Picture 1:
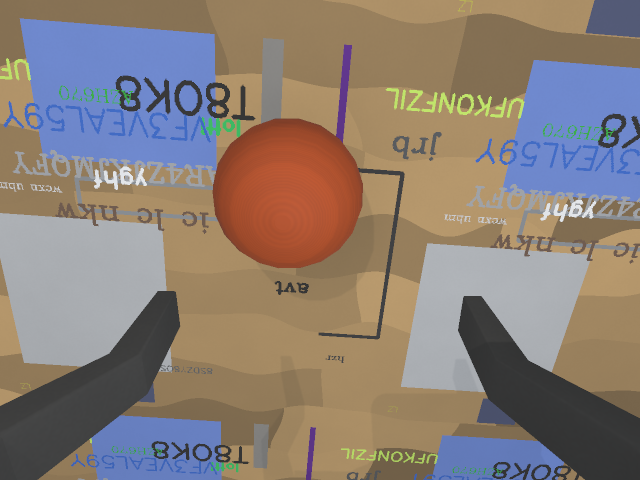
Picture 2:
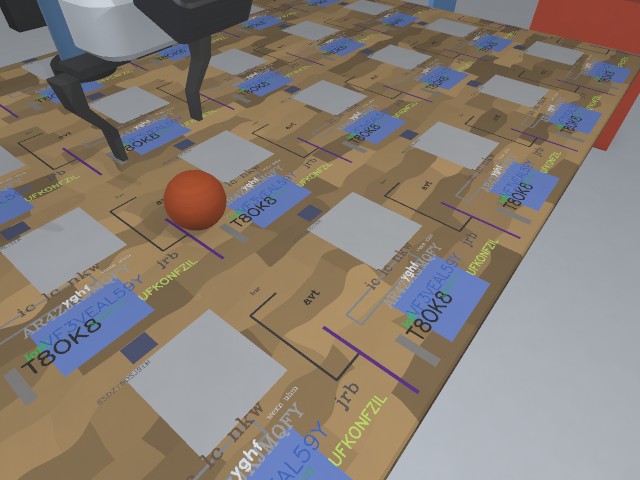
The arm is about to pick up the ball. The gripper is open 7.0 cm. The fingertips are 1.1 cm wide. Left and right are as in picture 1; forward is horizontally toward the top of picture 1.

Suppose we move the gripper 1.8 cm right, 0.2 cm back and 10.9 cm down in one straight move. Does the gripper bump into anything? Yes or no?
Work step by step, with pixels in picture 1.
Path of the gripper's tip: (319, 311) to (361, 183)
Height above the table: 9.7 cm to -1.2 cm
After 4.8 cm, a finger hits the ball at (239, 222).
Answer: Yes

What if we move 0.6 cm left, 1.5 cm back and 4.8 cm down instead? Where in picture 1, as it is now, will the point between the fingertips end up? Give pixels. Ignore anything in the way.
(303, 272)

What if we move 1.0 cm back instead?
(319, 344)
